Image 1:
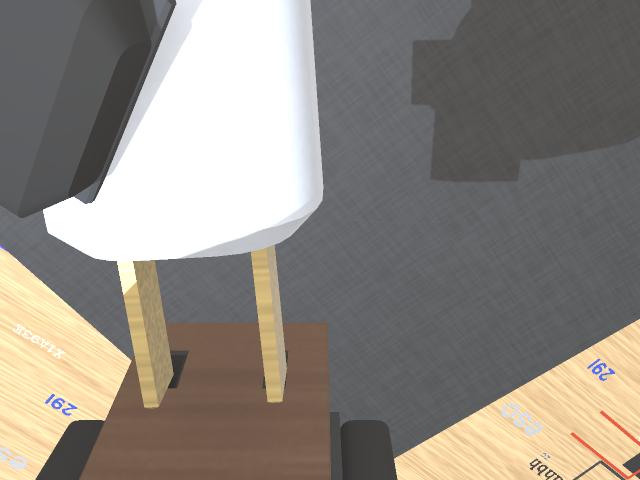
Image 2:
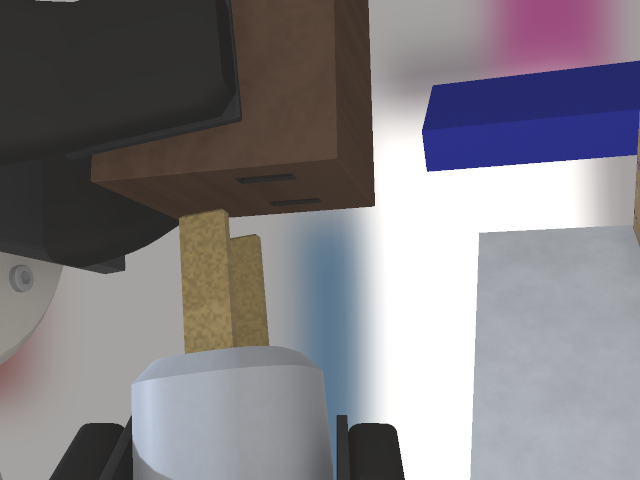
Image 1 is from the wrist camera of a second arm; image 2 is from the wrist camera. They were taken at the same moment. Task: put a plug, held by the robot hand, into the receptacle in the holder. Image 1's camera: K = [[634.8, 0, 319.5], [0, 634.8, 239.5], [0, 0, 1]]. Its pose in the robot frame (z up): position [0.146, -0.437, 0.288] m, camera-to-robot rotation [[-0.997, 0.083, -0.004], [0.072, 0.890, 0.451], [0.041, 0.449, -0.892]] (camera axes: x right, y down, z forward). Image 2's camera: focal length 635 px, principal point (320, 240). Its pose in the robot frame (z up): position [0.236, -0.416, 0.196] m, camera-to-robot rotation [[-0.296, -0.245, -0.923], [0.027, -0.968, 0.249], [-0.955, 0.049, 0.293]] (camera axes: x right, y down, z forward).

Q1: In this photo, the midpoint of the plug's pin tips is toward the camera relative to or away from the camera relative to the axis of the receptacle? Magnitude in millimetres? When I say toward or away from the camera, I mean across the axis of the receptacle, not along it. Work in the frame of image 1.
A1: Toward, 9.1 mm

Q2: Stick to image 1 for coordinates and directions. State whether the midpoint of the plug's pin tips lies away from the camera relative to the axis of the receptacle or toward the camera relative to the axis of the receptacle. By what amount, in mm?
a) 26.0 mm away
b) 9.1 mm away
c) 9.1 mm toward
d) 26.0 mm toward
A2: c

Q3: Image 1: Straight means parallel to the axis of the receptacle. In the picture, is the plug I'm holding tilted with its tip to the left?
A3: No

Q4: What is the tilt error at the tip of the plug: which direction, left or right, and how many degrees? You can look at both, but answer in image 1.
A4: Right, 3°

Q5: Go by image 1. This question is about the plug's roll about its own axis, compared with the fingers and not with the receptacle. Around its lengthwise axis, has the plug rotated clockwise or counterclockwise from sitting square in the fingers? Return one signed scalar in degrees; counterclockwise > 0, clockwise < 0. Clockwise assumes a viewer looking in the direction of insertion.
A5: 13

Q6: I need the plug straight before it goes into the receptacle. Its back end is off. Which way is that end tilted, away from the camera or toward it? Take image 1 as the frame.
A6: Away from the camera.
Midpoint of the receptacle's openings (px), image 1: (223, 368)
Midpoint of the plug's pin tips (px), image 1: (218, 390)
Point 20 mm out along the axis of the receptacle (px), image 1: (211, 219)
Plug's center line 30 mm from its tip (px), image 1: (178, 106)
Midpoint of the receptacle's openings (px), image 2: (281, 191)
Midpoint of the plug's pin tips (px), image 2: (222, 226)
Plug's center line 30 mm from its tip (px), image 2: (236, 450)
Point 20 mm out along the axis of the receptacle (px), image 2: (282, 340)
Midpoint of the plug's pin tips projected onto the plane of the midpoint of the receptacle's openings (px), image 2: (222, 198)
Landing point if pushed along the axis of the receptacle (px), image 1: (221, 419)
